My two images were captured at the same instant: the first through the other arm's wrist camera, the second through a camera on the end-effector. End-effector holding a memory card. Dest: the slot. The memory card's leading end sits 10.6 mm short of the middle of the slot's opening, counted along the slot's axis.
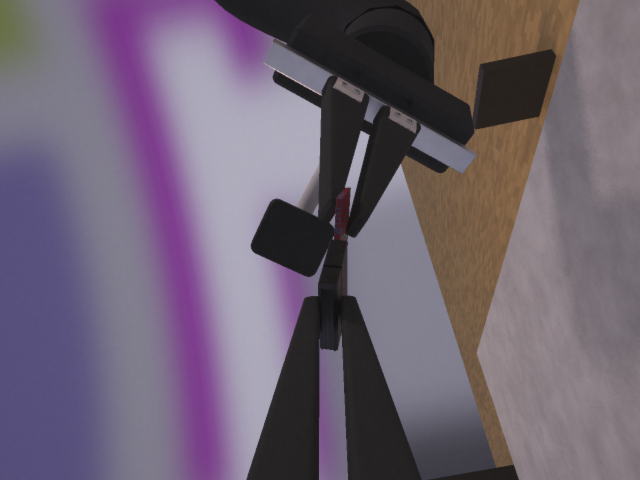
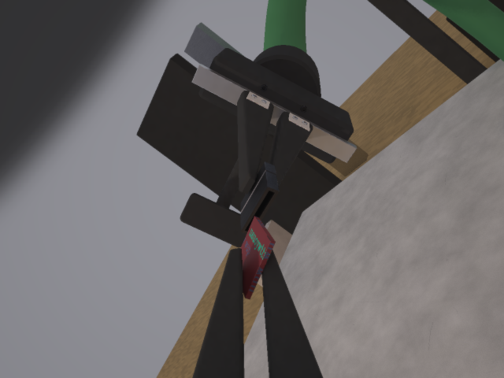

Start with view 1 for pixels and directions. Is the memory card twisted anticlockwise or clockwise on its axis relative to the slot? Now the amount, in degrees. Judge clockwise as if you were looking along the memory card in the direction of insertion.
0°
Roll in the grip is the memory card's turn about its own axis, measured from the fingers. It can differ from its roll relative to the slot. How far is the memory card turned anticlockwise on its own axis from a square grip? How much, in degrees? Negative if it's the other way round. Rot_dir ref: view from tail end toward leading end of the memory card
-26
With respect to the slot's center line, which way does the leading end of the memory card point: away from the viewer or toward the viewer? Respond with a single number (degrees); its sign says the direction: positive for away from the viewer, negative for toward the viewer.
-22
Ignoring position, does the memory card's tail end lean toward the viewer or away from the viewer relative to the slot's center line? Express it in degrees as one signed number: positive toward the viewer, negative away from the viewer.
-22
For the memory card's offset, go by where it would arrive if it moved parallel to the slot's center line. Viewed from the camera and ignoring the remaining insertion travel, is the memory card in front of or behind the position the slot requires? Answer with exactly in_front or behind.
in_front
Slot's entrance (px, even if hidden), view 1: (339, 272)
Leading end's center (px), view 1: (337, 231)
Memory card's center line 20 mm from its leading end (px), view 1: (343, 221)
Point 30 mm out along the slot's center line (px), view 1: (350, 225)
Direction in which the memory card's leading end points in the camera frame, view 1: [-0.16, 0.20, -0.97]
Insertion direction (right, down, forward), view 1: [-0.18, 0.55, -0.82]
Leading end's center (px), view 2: (246, 241)
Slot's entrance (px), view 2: (259, 212)
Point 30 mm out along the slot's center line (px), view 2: (263, 257)
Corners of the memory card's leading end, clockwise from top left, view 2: (254, 216), (258, 217), (237, 265), (233, 264)
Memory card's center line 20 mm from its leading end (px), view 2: (254, 258)
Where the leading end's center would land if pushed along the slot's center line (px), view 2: (245, 226)
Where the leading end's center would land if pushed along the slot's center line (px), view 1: (332, 248)
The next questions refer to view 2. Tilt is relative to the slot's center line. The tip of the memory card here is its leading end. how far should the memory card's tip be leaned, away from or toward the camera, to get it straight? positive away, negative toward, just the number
-20°
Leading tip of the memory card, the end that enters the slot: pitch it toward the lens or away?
Toward the lens
